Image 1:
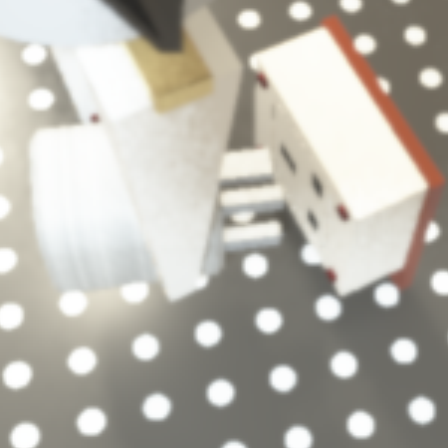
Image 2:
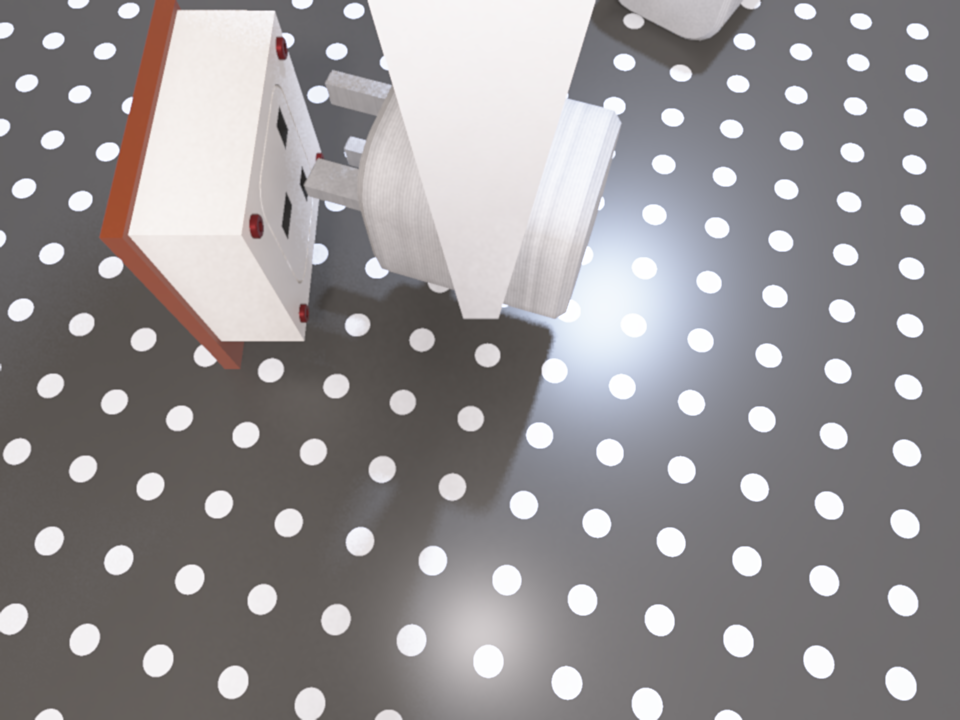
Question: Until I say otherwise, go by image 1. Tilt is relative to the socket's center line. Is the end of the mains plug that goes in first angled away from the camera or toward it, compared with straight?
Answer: toward

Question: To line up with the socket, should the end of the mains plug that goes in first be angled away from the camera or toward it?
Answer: away

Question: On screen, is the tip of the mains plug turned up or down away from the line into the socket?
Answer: down

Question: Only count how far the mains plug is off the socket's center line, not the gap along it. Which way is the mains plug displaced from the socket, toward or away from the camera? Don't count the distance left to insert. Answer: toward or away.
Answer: toward

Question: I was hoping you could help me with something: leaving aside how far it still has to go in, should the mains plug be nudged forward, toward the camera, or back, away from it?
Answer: back
